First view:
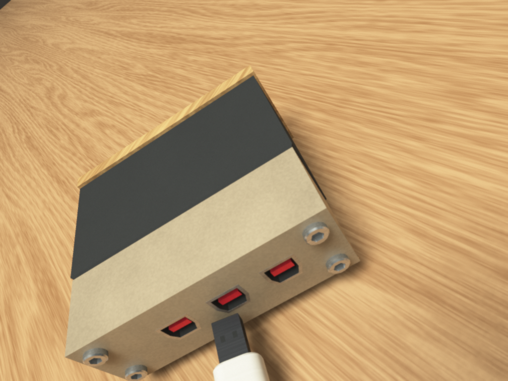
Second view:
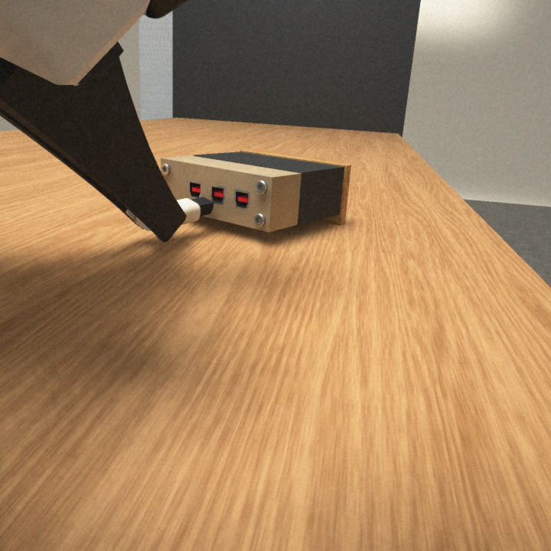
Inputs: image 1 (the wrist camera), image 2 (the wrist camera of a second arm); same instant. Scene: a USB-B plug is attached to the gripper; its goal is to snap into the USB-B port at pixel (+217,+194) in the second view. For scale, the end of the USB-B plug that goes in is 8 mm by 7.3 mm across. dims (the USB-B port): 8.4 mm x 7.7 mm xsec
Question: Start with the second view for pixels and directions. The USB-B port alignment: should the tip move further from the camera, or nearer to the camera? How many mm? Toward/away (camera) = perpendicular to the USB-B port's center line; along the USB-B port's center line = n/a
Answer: nearer, 6.9 mm
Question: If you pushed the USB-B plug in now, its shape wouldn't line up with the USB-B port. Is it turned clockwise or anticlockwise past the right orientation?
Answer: It's turned clockwise past it.
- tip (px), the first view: (228, 322)
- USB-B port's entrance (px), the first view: (230, 300)
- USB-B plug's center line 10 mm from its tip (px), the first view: (236, 356)
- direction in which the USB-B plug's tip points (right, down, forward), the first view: [-0.26, -0.67, 0.69]
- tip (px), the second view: (208, 205)
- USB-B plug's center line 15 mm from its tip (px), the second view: (187, 210)
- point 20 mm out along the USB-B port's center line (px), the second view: (190, 199)
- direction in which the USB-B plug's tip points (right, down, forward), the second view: [0.60, -0.26, 0.75]
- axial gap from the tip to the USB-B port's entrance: 1.6 mm
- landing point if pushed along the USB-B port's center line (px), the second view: (210, 205)
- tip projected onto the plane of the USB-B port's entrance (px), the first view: (227, 317)
